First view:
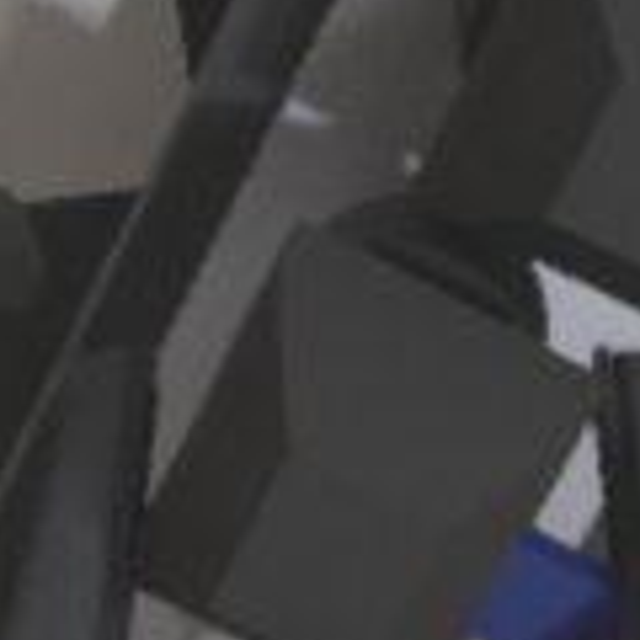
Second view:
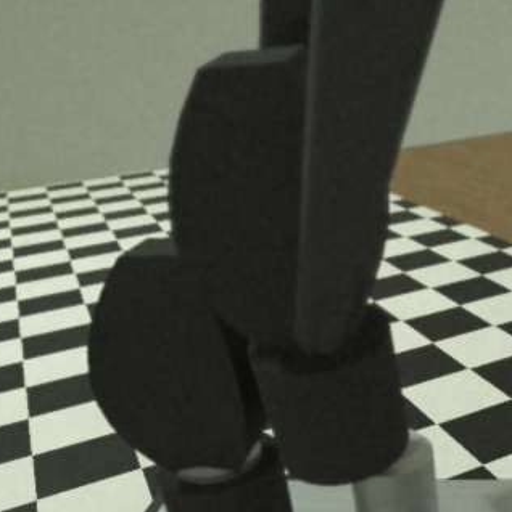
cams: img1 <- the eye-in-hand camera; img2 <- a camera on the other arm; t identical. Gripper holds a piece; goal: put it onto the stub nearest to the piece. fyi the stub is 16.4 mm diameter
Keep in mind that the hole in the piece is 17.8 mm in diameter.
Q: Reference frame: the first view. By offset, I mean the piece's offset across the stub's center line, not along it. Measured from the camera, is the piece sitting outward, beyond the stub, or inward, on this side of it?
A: Inward
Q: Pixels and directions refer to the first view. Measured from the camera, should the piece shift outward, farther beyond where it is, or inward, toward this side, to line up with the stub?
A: Outward
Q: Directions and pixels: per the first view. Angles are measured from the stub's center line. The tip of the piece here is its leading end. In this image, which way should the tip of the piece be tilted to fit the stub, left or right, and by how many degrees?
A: Left, 5 degrees
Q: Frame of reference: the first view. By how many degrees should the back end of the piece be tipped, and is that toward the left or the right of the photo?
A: 5°, toward the right.
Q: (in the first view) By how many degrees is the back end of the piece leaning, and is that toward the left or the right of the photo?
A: 5°, toward the left.
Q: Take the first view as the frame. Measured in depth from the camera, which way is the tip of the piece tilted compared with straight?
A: Away from the camera
